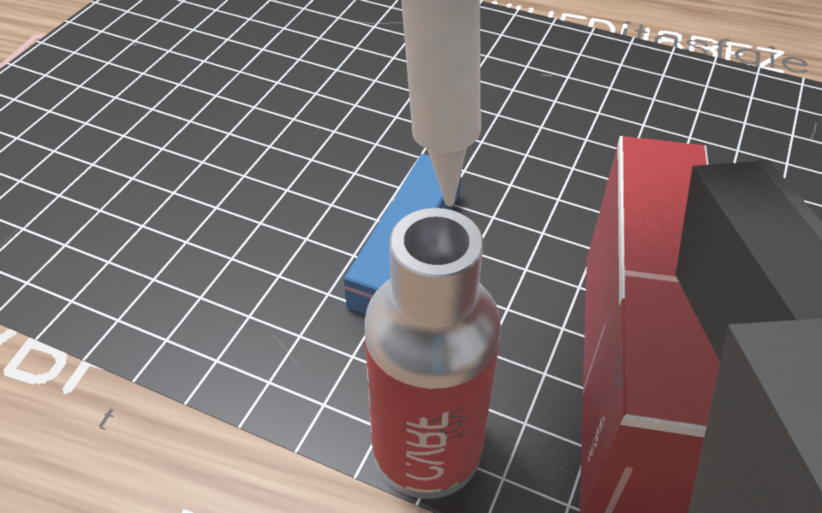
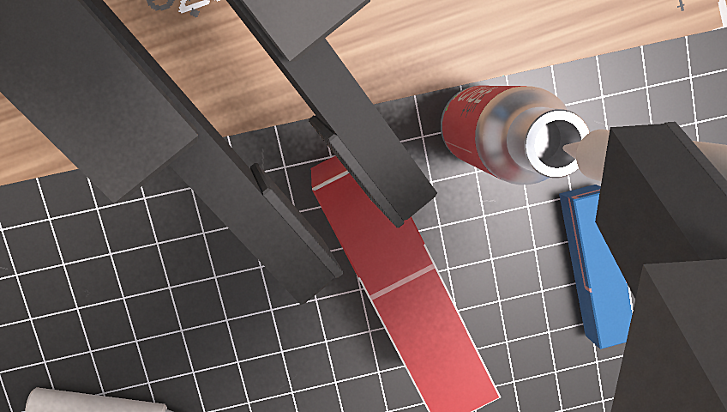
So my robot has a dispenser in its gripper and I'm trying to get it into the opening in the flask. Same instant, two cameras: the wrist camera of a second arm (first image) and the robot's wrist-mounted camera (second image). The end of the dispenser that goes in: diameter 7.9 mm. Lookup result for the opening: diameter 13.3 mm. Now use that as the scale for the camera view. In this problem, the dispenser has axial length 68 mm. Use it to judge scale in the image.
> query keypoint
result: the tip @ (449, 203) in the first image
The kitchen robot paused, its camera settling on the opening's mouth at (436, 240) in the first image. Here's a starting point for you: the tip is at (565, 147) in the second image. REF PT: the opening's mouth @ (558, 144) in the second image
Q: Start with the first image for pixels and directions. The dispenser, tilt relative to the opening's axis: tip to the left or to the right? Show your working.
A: Tip at (449, 203)
30 mm back along its center line: (443, 63)
If it were straight, that would be at (458, 68)
The difference has a component of 14.8 px to the left
At about 6.27 px/mm, that's 14.8 / 6.27 = 2.4 mm
Its back end leans asin(2.4 / 30) = 5° that way, so its tip points to the right
Answer: Right
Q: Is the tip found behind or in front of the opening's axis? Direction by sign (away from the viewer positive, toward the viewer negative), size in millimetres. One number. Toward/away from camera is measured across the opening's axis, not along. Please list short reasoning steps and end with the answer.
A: The first image: tip at (449, 203), opening at (436, 240)
The second image: tip at (565, 147), opening at (558, 144)
Let g be the gap along the axis, d the offset away from the first image's camera, and s the offset to the right in the first image
s ≈ 2.1 mm
In the first image it looks 7.0 mm out along the axis: 0.68 g + 0.74 d - 0.01 s = 7.0
In the second image it looks 0.5 mm across the axis (down is positive): 0.7 d + 0.72 s = 0.5
Solving: g = 11.9 mm, d = -1.4 mm
Answer: -1.4
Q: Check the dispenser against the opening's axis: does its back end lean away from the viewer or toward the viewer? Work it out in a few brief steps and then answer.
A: If it were straight, the dispenser would be seen about 45° from end-on
It's seen about 48° from end-on
Its back end leans 48 - 45 = 3° away from the viewer, so its tip points toward the viewer
Answer: Away
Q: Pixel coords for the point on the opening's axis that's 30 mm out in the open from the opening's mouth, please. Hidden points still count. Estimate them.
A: (442, 122)
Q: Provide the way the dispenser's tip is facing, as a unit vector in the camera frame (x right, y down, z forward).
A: [0.07, 0.70, 0.71]
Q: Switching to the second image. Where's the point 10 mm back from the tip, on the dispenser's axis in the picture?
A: (585, 151)
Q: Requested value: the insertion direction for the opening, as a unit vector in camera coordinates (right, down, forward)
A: [-0.08, -0.18, 0.98]
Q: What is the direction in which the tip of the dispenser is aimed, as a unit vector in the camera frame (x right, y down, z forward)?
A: [-0.18, -0.18, 0.97]
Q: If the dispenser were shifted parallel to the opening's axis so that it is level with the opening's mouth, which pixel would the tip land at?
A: (549, 143)
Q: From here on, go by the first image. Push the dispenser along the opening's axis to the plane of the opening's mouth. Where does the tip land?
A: (446, 246)
